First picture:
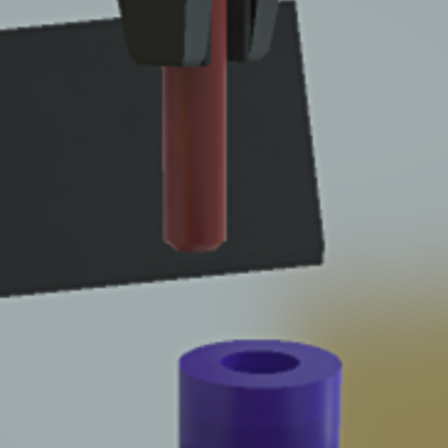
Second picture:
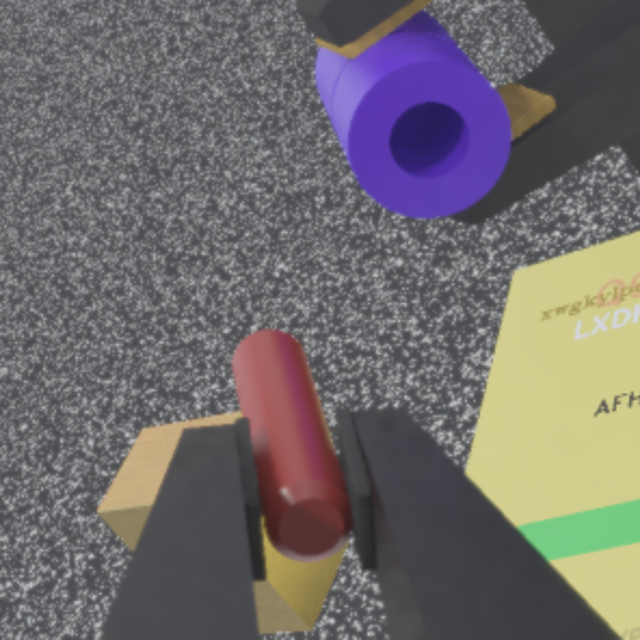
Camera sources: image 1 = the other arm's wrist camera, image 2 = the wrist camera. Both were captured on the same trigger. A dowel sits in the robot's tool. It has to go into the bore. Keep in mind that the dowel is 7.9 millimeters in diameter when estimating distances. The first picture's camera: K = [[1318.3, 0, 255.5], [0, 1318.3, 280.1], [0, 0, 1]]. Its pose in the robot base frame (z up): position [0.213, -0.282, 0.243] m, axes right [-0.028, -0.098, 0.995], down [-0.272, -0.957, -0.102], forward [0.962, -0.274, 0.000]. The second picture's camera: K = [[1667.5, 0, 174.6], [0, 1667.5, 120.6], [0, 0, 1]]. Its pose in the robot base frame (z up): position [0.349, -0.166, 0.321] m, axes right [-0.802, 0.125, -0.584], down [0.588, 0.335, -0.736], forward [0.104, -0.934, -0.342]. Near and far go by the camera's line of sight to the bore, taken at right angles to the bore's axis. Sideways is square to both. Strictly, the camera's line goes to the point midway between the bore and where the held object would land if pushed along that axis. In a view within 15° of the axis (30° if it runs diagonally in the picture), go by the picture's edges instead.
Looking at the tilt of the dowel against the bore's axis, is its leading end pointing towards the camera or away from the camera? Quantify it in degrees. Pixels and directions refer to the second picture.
0°

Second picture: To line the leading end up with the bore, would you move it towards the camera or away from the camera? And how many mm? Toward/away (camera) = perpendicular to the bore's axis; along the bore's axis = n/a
15 mm towards

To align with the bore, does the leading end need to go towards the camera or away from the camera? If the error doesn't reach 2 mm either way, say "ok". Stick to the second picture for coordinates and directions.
towards

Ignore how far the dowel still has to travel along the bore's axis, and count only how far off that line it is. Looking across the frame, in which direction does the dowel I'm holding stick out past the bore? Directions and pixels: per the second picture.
To the left.

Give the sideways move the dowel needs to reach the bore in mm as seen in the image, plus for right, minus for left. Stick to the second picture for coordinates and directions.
+24 mm

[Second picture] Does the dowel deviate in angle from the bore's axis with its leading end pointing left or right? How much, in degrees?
1° left

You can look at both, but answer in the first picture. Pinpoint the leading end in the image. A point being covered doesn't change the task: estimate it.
(195, 246)

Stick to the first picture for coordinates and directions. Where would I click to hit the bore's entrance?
(260, 362)

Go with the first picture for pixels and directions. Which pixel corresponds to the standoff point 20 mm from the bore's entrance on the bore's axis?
(262, 177)

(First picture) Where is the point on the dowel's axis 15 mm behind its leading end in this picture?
(194, 128)

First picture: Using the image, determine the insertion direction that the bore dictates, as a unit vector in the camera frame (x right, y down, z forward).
[-0.01, 0.97, 0.24]

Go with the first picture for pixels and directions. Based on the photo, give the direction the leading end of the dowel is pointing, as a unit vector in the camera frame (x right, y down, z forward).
[-0.01, 0.97, 0.26]

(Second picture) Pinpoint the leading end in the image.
(268, 359)

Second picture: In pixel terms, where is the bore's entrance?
(429, 140)

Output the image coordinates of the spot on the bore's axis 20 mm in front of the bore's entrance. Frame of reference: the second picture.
(466, 200)

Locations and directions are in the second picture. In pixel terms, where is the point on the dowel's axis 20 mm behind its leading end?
(290, 444)

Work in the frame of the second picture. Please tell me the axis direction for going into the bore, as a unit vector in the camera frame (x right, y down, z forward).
[-0.03, -0.27, 0.96]

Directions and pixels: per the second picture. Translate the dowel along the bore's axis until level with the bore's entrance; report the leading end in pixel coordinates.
(263, 334)

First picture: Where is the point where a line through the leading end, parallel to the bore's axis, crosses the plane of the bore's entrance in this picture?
(195, 298)

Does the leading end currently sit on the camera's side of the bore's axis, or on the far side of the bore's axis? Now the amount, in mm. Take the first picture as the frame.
27 mm to the far side

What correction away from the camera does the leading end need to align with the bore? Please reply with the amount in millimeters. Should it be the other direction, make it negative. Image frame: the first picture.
-27
